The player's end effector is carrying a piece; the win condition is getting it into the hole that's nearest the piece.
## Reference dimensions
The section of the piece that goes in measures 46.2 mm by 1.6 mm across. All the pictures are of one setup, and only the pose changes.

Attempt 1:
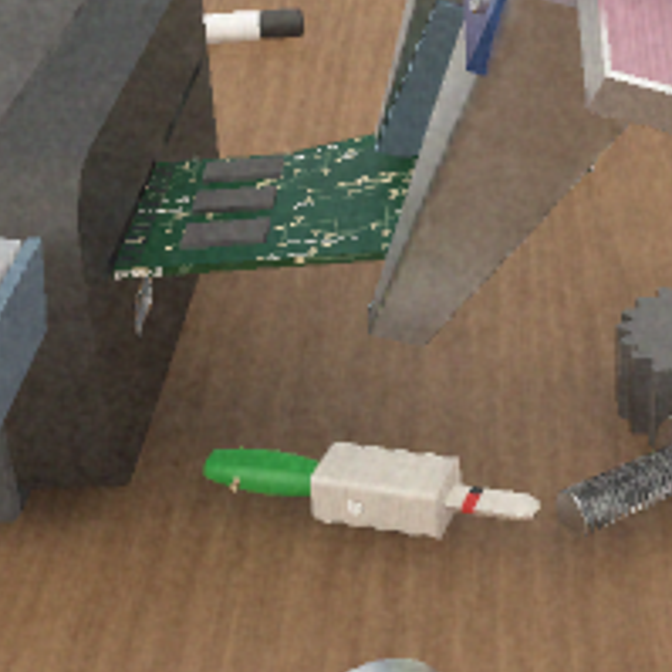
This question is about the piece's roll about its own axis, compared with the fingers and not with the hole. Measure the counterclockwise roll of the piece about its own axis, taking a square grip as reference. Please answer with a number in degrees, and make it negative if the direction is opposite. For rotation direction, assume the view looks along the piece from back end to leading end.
-22
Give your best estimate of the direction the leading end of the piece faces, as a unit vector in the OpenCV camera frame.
[-1.00, 0.07, 0.04]

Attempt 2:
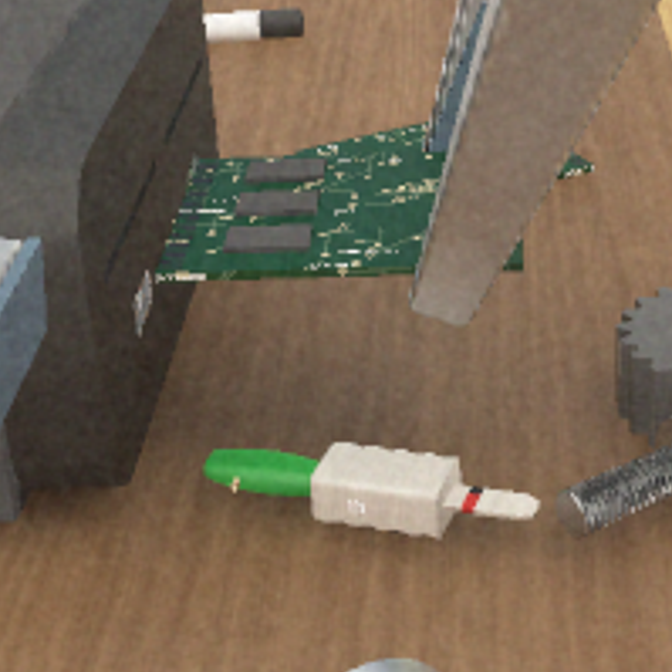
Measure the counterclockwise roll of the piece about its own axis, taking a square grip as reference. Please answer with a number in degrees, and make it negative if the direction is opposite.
0
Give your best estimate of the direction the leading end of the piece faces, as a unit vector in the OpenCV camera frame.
[-1.00, 0.03, 0.05]
